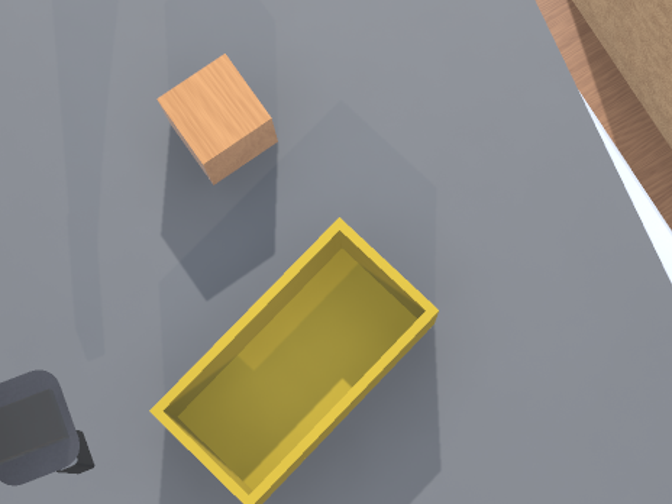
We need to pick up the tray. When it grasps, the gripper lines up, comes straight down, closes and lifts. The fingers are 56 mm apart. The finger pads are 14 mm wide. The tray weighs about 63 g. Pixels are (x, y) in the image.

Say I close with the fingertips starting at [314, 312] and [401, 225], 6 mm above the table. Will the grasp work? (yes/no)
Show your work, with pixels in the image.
Way in: clear.
The fingers overlap it by 36 mm from their tips.
Width at the pads: 3 mm
Once gripped, the pads press on it head-on.
Weight: about 63 g
Center of mass: [298, 366], 56 mm horizontally from the middle of where it's gripped
The pads can hold that.
Answer: yes
